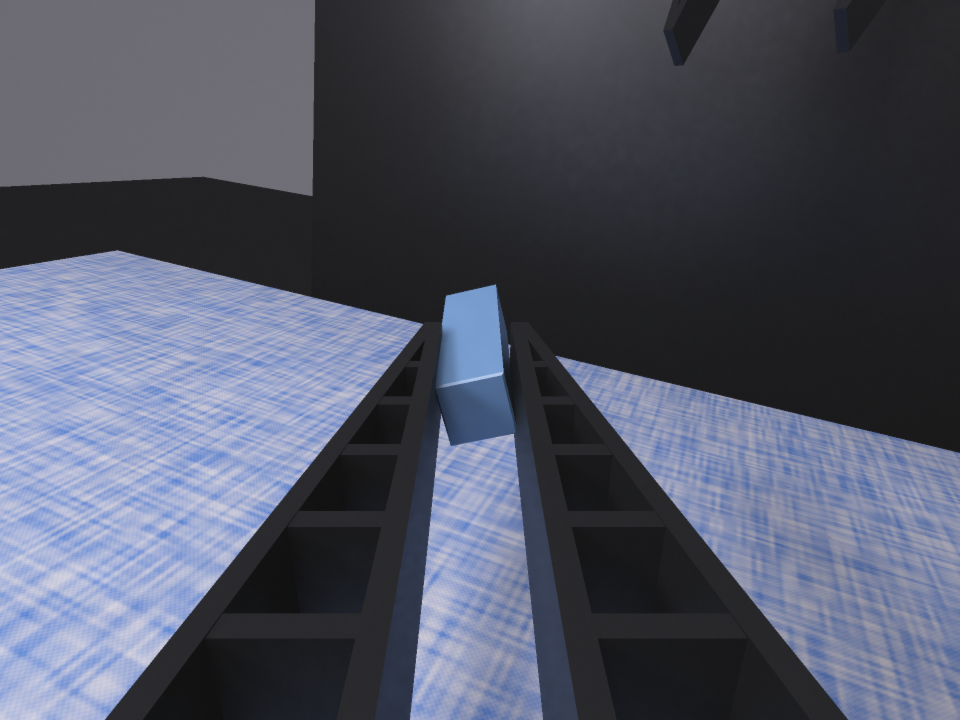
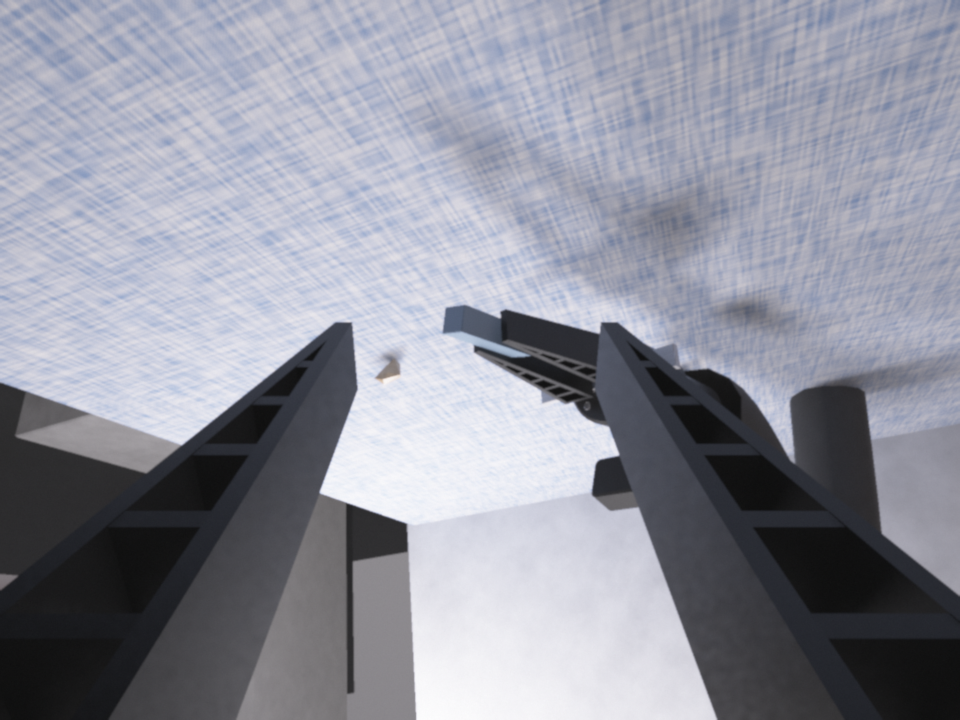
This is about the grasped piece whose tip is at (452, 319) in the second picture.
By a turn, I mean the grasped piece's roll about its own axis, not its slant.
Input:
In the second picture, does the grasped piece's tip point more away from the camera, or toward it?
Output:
Toward

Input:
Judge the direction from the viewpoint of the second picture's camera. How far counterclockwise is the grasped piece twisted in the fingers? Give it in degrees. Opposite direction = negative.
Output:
-13.3
